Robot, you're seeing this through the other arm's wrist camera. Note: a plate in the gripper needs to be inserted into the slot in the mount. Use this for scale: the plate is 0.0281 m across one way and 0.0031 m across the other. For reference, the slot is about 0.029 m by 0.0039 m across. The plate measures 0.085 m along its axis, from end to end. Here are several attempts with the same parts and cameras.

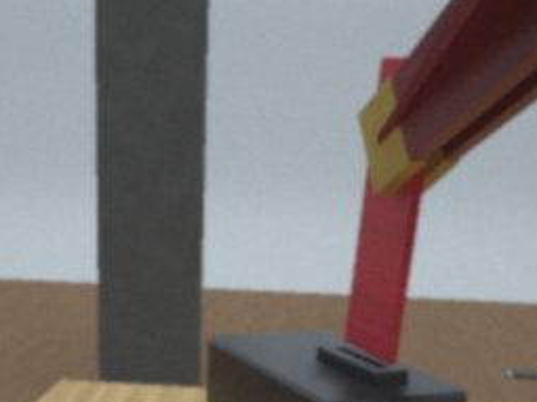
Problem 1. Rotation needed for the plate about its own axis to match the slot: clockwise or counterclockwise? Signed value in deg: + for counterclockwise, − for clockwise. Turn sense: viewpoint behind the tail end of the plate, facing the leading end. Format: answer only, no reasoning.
2
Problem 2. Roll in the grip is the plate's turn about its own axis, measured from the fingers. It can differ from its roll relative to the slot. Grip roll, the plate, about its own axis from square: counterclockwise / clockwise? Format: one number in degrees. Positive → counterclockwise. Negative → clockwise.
0
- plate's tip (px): (368, 352)
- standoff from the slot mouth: 2.4 mm

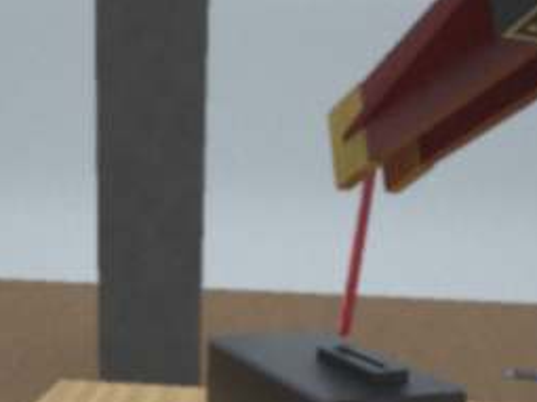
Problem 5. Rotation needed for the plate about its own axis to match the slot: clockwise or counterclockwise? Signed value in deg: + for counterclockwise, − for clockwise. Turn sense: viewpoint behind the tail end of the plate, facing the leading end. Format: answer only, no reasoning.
28
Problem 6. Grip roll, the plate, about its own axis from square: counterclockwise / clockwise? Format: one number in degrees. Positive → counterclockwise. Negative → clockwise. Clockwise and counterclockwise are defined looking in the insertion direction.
-28
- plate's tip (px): (343, 334)
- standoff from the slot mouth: 4.5 mm
